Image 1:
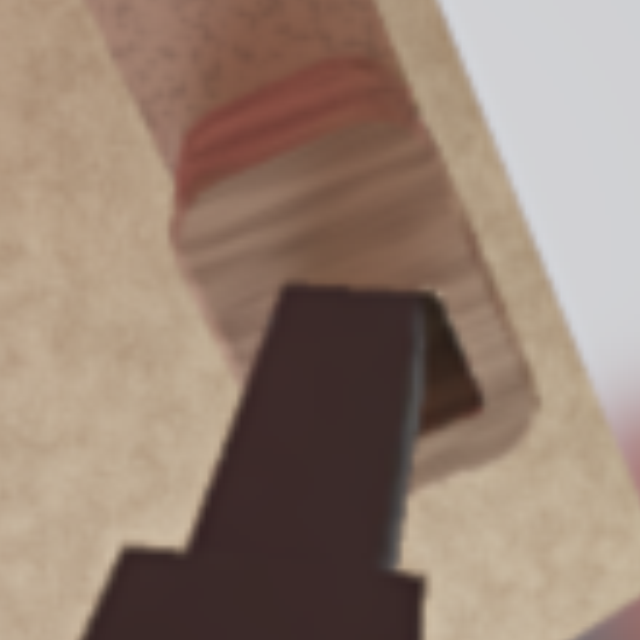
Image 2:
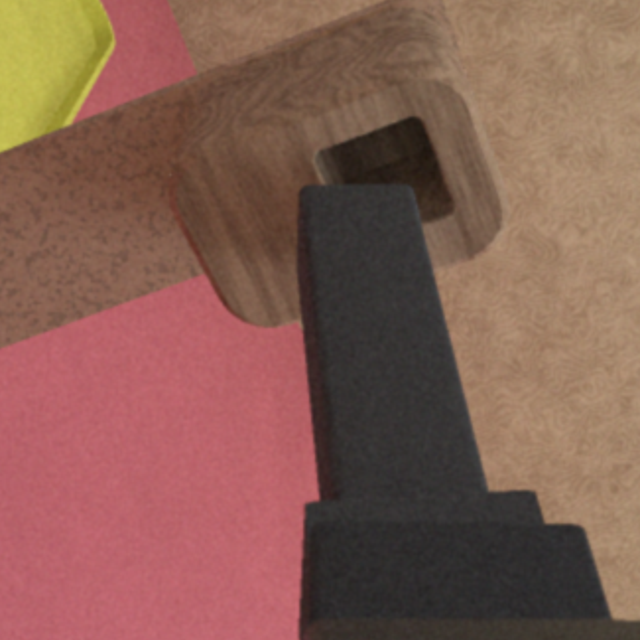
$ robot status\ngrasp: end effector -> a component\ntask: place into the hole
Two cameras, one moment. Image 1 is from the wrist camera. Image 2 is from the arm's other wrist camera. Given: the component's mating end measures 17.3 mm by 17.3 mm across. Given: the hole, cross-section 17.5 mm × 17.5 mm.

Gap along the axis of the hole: 4 mm
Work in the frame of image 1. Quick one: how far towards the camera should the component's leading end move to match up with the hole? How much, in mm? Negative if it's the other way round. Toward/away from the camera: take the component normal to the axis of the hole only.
-6
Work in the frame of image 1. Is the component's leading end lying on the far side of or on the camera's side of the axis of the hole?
Camera's side
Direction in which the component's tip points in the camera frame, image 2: [-0.14, -0.68, 0.72]
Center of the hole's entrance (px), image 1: (395, 375)
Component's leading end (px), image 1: (349, 352)
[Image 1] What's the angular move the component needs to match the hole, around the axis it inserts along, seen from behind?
24 degrees counterclockwise
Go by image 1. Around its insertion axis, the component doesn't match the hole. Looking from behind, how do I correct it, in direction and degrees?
Counter-clockwise by 24°
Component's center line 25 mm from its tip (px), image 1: (324, 460)
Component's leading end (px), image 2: (353, 231)
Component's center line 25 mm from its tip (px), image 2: (372, 343)
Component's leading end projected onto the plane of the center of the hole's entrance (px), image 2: (352, 219)
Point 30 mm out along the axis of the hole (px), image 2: (399, 280)
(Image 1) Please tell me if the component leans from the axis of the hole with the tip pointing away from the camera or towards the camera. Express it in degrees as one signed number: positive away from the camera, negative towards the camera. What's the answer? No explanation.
-2
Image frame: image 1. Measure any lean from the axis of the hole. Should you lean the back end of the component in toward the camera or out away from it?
toward
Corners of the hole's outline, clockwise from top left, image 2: (310, 155), (419, 114), (456, 212), (353, 249)
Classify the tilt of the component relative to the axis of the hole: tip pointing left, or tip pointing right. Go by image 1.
Right
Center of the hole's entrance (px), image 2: (385, 184)
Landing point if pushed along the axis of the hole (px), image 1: (347, 339)
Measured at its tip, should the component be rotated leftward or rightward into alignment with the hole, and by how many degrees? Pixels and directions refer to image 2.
Rightward, 3°
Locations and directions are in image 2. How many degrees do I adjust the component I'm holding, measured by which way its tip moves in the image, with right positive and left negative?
3°
